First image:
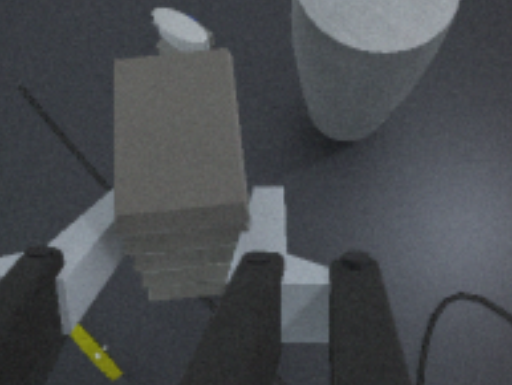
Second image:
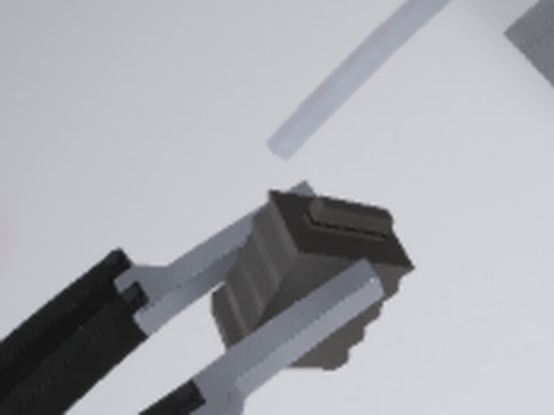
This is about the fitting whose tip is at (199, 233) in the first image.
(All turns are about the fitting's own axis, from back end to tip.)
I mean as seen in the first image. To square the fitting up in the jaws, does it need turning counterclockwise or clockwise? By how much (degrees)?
9° clockwise
